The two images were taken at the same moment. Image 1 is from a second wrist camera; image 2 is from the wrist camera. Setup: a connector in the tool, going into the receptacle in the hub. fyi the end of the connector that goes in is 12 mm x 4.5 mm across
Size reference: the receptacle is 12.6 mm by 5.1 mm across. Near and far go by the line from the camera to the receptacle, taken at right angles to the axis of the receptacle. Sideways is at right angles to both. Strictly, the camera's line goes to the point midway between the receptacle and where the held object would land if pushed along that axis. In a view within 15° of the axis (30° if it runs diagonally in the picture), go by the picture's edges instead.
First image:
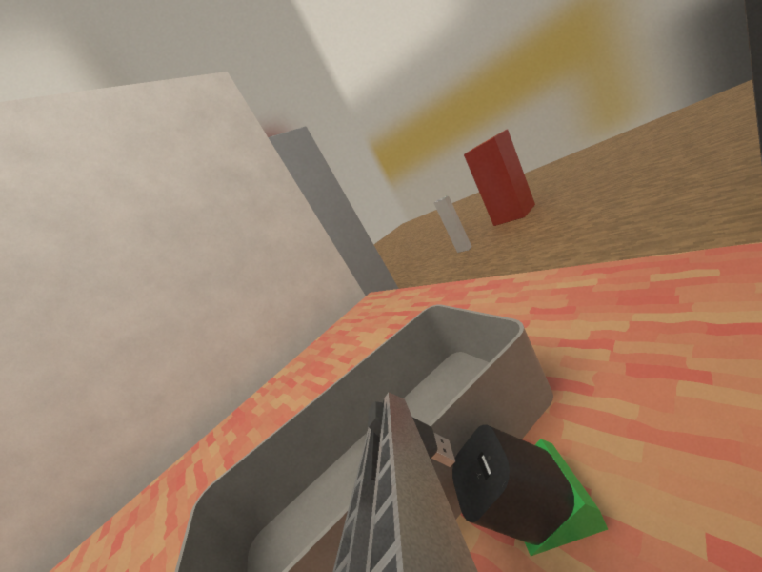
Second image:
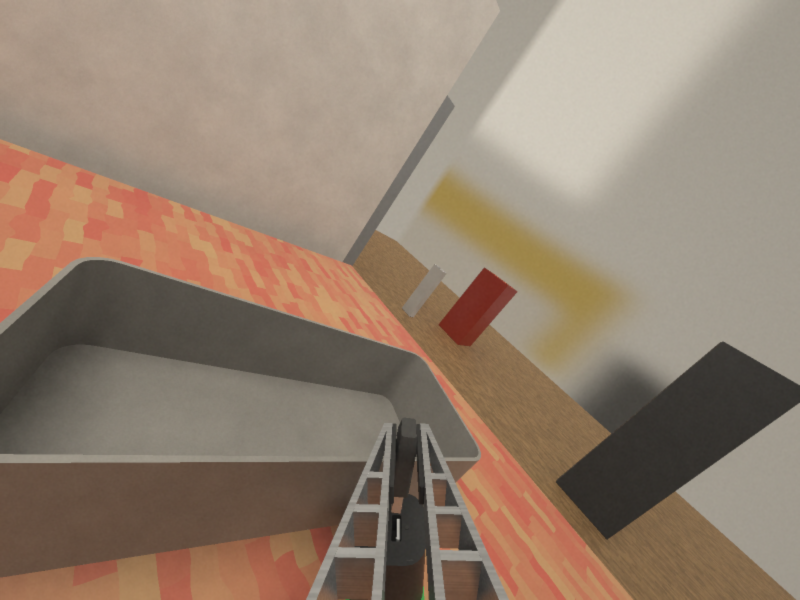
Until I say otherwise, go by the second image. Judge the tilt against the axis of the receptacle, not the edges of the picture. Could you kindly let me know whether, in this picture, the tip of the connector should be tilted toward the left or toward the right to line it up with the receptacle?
The tip should be tilted toward the right.

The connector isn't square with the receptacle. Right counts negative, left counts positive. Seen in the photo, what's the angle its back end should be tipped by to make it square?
6°

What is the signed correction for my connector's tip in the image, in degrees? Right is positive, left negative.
6°
